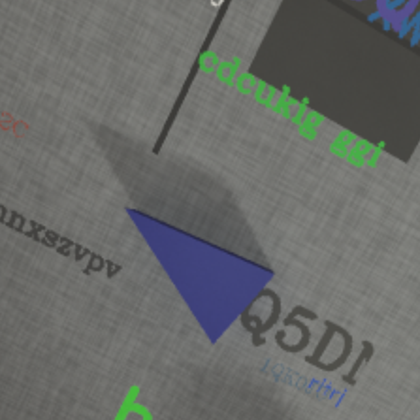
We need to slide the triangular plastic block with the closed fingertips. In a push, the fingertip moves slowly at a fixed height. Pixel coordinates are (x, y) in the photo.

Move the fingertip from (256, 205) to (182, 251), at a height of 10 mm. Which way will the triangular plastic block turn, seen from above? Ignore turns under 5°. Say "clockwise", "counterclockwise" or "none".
counterclockwise

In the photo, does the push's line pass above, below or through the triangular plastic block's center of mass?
Above it

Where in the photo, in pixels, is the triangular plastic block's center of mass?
(207, 274)

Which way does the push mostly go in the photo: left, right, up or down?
left
